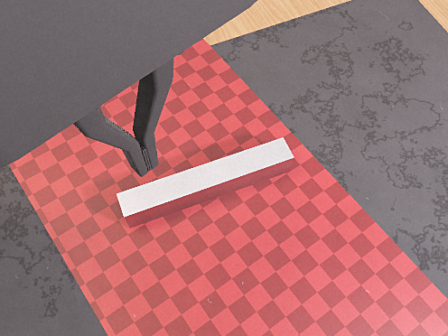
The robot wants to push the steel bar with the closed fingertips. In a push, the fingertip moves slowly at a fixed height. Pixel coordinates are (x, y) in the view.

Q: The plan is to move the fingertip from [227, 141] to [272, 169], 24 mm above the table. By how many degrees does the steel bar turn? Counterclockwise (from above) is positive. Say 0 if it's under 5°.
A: -18
